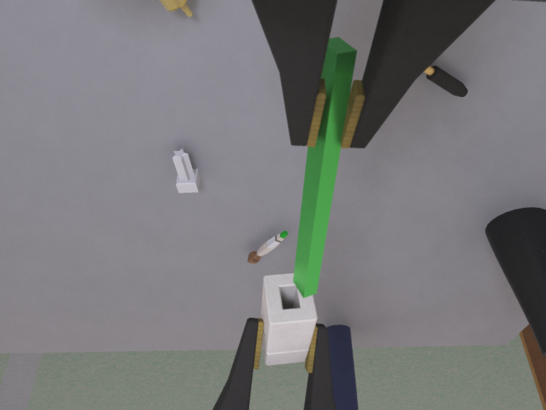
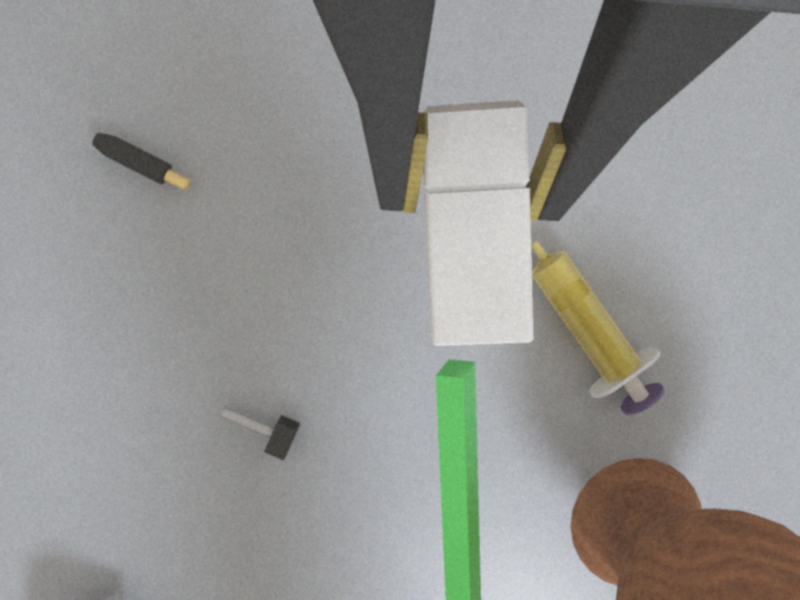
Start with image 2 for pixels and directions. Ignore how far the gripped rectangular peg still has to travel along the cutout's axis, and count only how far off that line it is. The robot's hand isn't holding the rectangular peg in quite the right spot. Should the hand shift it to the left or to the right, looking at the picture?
It should shift it to the right.
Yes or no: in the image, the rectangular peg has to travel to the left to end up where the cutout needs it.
No
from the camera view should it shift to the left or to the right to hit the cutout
to the right
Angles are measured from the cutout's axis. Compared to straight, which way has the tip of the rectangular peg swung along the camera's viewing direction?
Toward the camera
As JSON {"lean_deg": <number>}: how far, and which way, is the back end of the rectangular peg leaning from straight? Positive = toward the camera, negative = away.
{"lean_deg": -8}
